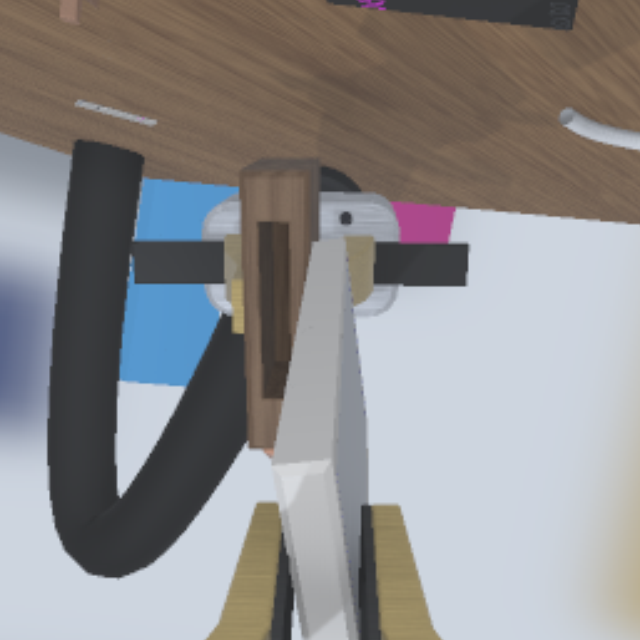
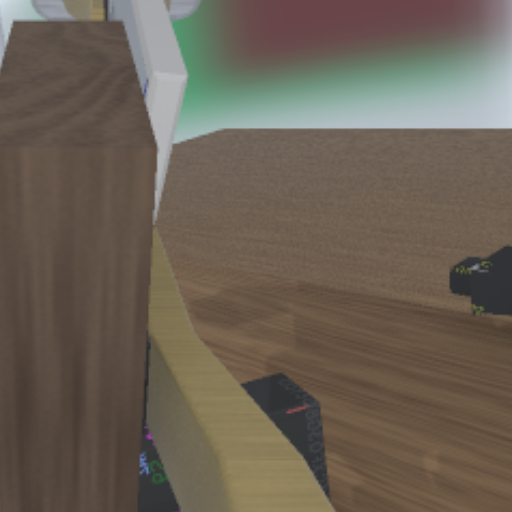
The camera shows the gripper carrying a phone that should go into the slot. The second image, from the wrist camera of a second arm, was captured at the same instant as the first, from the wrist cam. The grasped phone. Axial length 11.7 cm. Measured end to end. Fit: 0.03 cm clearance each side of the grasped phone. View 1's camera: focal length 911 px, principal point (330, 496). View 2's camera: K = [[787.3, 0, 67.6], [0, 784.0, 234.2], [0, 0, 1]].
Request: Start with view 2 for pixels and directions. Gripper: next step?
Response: Tilt the phone's tail end 5.5 degrees away from the camera, pivoting on its leading end. Roll it 7.4 degrees clockwise, as seen from its tail end. Move the phone 18.3 mm left and 2.7 mm toward the camera. Then guide it straight in.

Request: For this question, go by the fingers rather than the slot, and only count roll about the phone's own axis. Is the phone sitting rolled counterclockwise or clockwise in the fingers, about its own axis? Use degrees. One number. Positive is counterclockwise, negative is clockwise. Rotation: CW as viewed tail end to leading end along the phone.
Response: 8.4
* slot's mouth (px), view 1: (275, 314)
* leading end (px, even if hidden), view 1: (341, 335)
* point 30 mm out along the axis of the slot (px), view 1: (264, 340)
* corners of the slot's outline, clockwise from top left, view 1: (257, 222), (288, 222), (291, 399), (262, 398)
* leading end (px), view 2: (149, 175)
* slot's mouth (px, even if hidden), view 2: (66, 225)
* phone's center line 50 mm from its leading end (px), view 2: (135, 87)
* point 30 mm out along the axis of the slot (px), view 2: (66, 165)
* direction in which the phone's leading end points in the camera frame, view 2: [0.00, 0.55, -0.84]
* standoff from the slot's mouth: 25.5 mm
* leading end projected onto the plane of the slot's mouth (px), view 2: (162, 227)
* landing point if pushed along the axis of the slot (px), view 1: (343, 313)
